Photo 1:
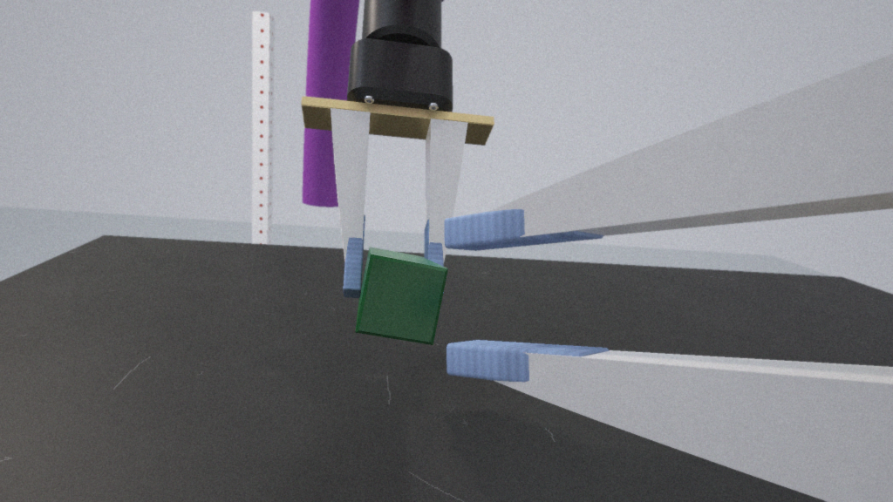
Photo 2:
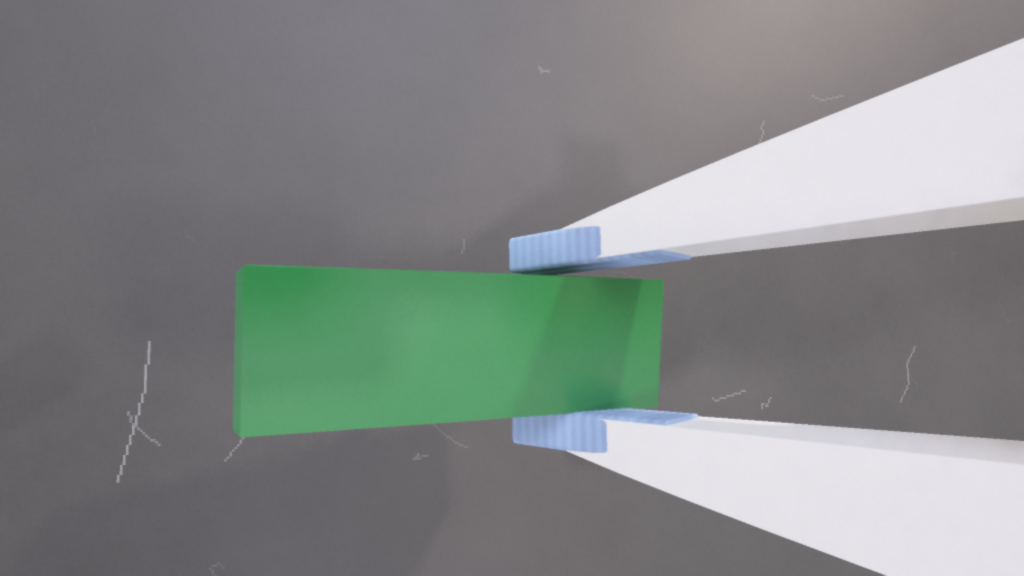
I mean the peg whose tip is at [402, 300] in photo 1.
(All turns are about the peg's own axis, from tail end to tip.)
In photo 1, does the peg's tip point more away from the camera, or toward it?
toward
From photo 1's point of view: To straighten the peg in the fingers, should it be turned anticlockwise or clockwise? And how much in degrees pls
anticlockwise, 8°
